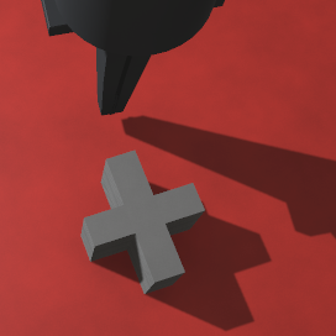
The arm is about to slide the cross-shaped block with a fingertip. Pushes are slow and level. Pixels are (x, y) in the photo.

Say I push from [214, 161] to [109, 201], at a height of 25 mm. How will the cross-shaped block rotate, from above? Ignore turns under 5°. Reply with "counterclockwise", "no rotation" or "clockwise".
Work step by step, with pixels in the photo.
In the photo, it goes mostly left.
The center of mass is at [139, 223]. Projected to the push's height, it's at [142, 218].
The push's line passes above the center of mass.
Pushing left, above the center of mass, turns it counterclockwise.
Answer: counterclockwise
